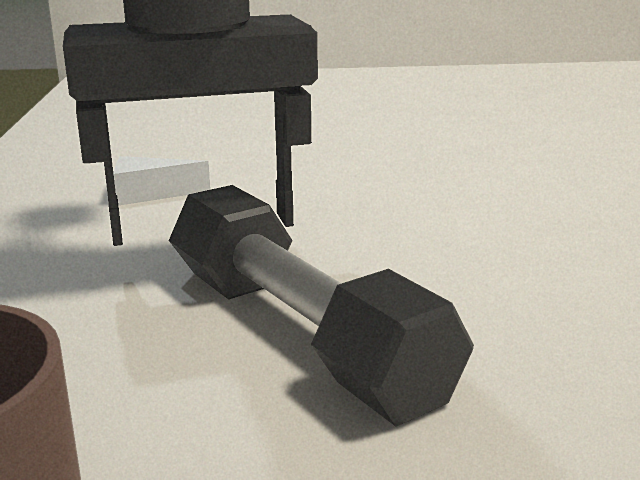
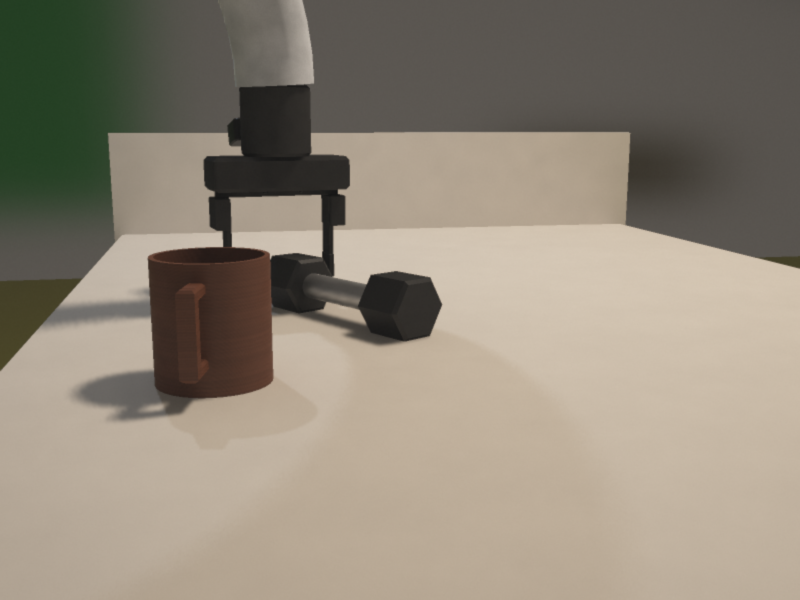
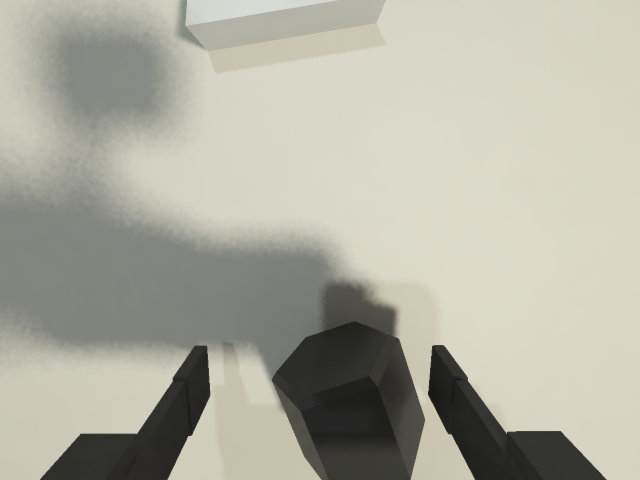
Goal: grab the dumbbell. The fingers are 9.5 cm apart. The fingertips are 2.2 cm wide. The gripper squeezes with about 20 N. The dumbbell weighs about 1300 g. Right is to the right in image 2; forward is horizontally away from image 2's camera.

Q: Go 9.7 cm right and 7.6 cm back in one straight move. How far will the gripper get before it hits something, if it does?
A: All the way
